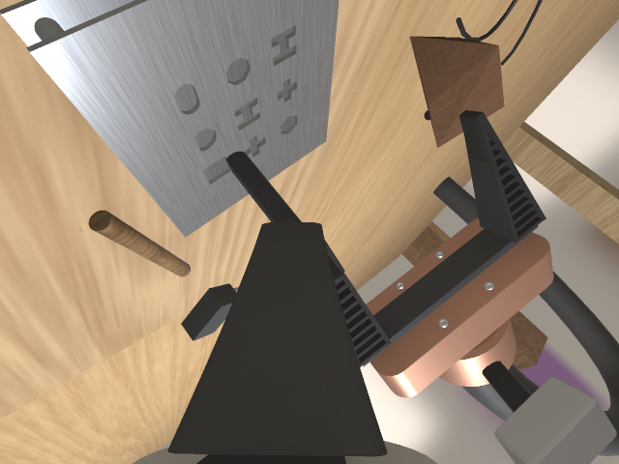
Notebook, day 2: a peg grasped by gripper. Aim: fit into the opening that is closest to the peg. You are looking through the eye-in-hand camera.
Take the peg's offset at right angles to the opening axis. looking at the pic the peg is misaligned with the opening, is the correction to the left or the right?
to the left

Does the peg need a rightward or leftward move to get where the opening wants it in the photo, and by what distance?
Leftward, 2.7 mm

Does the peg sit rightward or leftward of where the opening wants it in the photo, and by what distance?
Rightward, 2.7 mm

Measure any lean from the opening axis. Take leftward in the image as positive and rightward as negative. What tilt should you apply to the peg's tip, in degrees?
3°

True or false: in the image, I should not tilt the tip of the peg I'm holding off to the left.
False

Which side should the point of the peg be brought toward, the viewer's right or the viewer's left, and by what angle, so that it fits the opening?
The viewer's left, 3°
